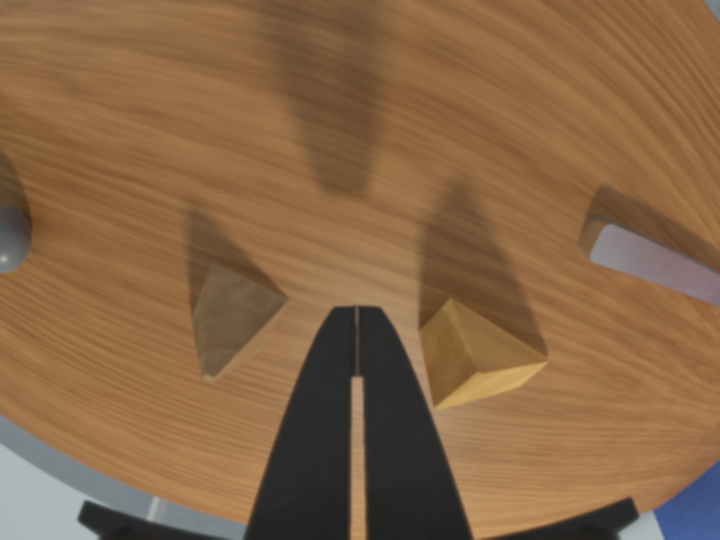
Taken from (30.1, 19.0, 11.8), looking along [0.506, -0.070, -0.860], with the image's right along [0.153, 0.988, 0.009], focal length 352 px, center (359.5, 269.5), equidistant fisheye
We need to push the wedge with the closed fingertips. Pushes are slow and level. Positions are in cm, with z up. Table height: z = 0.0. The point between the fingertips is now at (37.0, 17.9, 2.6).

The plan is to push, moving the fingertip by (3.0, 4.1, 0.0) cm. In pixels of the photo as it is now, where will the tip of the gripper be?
(474, 355)

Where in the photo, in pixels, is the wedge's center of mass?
(483, 360)

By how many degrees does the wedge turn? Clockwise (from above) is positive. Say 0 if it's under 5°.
17

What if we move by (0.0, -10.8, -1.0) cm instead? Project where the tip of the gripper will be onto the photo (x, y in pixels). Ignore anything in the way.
(119, 320)
